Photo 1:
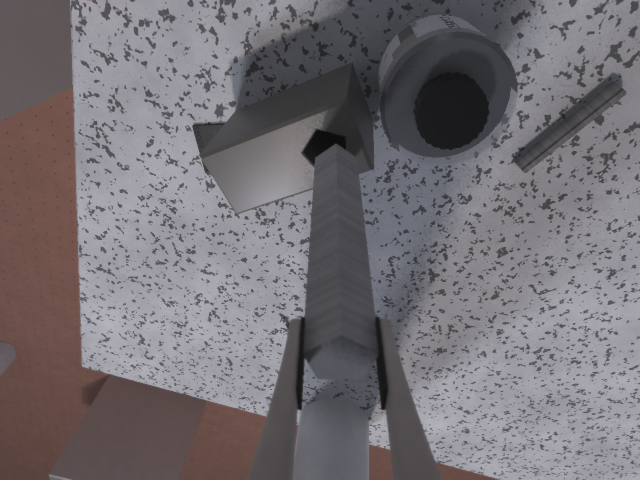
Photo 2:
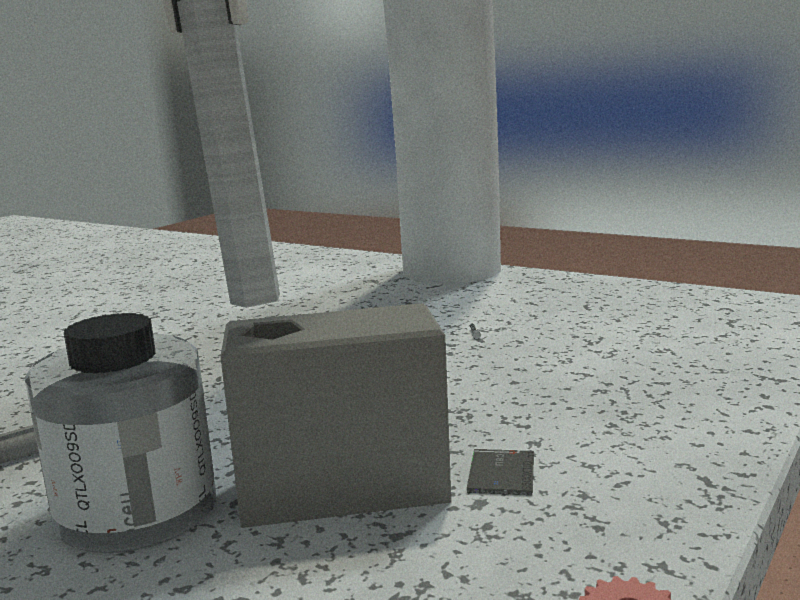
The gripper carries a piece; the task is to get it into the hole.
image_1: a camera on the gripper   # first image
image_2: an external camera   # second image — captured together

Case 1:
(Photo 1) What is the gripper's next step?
Swing the piece's back end 5° left, pivoting on its leading end. Twist it 23° counterclockwise, as seen from its back end. Shift the piece 5.1 mm left. Then guide it straight in.
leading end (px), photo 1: (335, 163)
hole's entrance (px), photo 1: (326, 151)
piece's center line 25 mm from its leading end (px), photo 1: (336, 193)
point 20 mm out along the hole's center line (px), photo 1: (322, 171)
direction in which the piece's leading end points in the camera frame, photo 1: [0.00, -0.61, 0.79]
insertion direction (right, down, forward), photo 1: [0.08, -0.58, 0.81]
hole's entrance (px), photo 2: (272, 329)
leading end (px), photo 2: (257, 300)
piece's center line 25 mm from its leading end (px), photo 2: (245, 230)
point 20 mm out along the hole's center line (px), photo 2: (266, 274)
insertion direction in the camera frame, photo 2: [0.05, 0.96, 0.29]
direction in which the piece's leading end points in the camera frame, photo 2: [0.12, 0.96, 0.24]
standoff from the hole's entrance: 10.1 mm
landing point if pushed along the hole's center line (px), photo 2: (260, 327)
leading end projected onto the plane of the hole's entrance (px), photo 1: (337, 154)
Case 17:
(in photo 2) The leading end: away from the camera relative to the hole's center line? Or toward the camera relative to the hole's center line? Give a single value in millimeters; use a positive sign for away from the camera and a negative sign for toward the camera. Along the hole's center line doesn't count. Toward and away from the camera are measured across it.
2.9
